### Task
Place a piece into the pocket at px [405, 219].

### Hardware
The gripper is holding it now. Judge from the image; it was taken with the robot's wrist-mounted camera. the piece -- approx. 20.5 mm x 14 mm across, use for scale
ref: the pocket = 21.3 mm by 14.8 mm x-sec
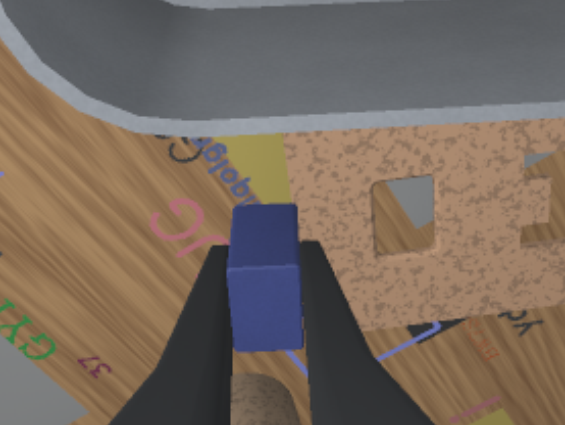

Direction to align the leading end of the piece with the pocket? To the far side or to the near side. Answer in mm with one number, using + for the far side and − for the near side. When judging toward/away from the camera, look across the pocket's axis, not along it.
9.6
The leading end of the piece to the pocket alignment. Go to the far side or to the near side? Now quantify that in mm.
9.6 mm to the far side
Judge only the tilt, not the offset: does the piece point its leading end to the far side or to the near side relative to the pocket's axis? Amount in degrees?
1 deg to the far side
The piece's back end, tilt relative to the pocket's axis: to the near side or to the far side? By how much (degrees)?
1 deg to the near side
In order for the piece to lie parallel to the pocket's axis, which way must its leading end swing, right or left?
Left
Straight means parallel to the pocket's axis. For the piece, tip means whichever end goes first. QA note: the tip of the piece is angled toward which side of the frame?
Right
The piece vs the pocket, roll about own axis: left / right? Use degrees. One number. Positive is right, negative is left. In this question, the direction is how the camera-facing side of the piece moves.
4
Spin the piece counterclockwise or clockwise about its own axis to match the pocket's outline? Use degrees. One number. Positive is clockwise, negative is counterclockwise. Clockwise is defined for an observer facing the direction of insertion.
-4
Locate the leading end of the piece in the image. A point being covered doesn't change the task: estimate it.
(267, 243)
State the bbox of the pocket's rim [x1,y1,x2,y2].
[373, 176, 436, 259]
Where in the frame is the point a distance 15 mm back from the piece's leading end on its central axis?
(266, 281)
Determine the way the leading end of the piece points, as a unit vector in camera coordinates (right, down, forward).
[-0.05, -0.49, 0.87]
